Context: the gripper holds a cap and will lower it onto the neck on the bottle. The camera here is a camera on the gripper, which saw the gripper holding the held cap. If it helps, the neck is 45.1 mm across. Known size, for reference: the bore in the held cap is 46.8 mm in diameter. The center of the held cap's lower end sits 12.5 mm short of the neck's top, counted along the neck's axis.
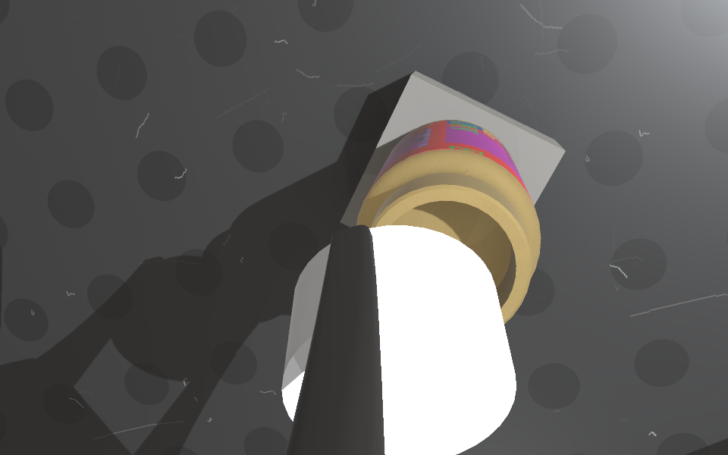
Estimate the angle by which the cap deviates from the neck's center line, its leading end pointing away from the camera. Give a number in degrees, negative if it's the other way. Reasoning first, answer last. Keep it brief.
Leading end at (394, 306)
20 mm back along its center line: (397, 366)
If it were straight, that would be at (387, 340)
The difference has a component of 27.2 px away from the camera
At about 4.02 px/mm, that's 27.2 / 4.02 = 6.8 mm
Its back end leans asin(6.8 / 20) = 20° that way, so its leading end points toward the camera
Answer: -20
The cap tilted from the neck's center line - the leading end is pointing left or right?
Left
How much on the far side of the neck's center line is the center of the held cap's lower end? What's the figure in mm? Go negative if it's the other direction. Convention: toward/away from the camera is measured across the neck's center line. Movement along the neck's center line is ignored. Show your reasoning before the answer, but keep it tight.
Leading end at (394, 306), neck at (445, 268)
Gap along the axis ≈ 12.5 mm
Pushed straight on, it lands at (398, 289)
Its miss has a component of 27.1 px away from the camera
Scale that way ≈ 3.52 px/mm
Offset = 27.1 / 3.52 = 7.7 mm
Answer: 7.7
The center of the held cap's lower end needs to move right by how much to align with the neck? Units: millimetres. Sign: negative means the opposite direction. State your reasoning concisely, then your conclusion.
Leading end at (394, 306), neck at (445, 268)
Gap along the axis ≈ 12.5 mm
Pushed straight on, it lands at (398, 289)
Its miss has a component of 43.2 px left
Scale that way ≈ 3.76 px/mm
Offset = 43.2 / 3.76 = 11.5 mm
Answer: 11.5
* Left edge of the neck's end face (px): (364, 256)
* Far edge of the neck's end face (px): (434, 342)
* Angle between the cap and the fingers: 0°
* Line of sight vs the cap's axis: 43°
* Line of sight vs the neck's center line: 19°
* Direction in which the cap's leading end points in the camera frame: [0.01, -0.59, 0.81]
